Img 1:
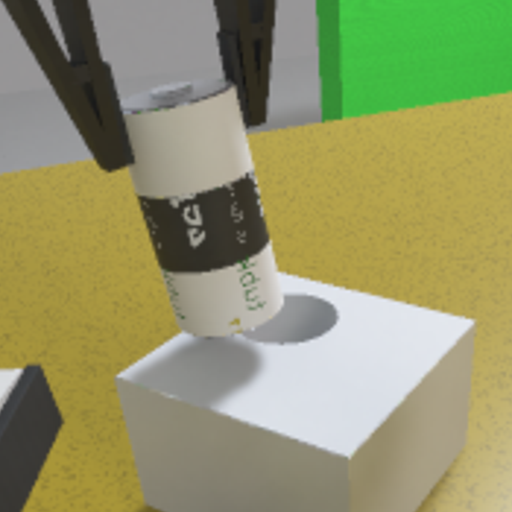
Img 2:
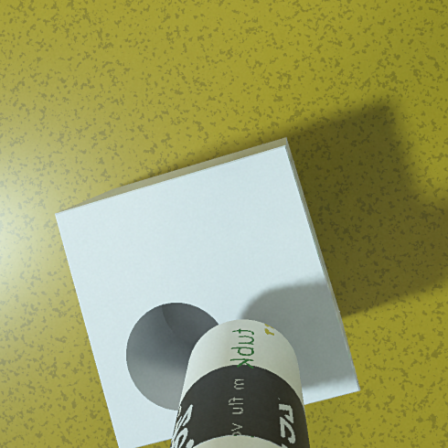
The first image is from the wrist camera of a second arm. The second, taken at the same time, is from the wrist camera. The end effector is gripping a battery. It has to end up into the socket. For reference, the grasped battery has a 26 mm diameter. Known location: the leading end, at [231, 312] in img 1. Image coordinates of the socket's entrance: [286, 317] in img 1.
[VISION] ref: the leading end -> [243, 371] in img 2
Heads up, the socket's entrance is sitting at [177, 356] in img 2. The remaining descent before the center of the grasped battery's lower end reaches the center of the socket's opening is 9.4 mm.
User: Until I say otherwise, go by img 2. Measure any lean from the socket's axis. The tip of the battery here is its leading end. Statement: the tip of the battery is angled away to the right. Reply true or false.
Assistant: false
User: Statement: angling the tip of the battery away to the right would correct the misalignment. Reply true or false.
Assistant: true
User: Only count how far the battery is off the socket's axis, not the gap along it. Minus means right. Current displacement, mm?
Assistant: -16.4 mm
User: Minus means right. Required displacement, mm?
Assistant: 16.4 mm
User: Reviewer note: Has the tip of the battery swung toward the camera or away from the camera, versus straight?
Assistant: The tip has swung 5° toward the camera.
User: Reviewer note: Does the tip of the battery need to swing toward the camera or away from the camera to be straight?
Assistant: The tip needs to swing 5° away from the camera.
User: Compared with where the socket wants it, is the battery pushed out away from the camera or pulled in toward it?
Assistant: Pulled in
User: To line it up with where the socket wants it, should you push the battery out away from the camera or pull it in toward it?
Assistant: Push out
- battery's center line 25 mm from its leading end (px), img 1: [203, 211]
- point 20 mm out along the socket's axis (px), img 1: [280, 246]
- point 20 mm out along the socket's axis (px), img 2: [155, 406]
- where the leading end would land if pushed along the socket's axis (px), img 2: [246, 350]
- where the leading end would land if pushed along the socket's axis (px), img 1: [235, 345]
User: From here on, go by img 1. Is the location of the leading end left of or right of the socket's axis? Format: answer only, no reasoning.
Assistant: left
